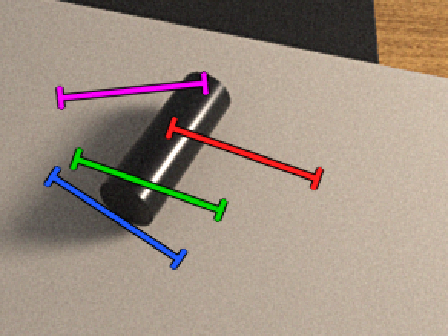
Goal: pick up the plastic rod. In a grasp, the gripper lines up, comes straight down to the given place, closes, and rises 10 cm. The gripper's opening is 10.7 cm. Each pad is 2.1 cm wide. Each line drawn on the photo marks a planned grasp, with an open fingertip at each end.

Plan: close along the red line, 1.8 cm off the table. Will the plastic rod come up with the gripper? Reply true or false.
false
